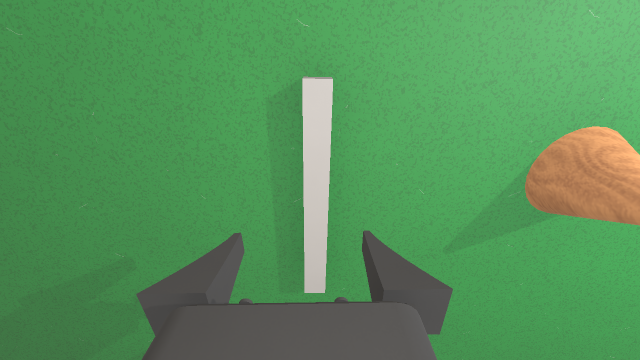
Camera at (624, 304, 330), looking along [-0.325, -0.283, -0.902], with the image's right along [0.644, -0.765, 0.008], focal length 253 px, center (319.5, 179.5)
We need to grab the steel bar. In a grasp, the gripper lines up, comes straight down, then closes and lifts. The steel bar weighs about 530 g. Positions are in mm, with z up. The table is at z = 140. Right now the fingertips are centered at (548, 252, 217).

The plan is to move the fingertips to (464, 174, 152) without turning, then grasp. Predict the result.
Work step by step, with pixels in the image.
Open fingertips: (281, 291) and (349, 290)
Their height above the table: 12 mm
Way in: clear.
The fingers overlap it by 6 mm from their tips.
Width at the pads: 19 mm
Once gripped, the pads press on it head-on.
Weight: about 530 g
Center of mass: (316, 201), 95 mm horizontally from the middle of where it's gripped
That's more twist than the pads can resist.
Answer: It swings in the fingers, since they grip too far from its center of mass.

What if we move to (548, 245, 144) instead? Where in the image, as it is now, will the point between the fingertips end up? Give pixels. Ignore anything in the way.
(313, 187)

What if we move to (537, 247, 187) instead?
(300, 226)
